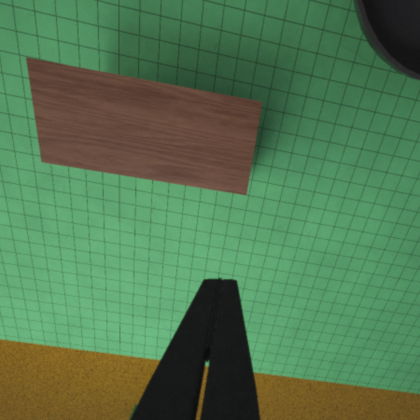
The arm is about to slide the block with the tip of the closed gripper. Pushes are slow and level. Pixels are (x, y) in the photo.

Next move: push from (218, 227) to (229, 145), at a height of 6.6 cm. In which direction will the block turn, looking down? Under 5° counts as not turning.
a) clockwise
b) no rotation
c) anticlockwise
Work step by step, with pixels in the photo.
In the photo, it goes mostly up.
The center of mass is at (166, 134). Projected to the push's height, it's at (156, 133).
The push's line passes right of the center of mass.
Pushing up, right of the center of mass, turns it counterclockwise.
Answer: c
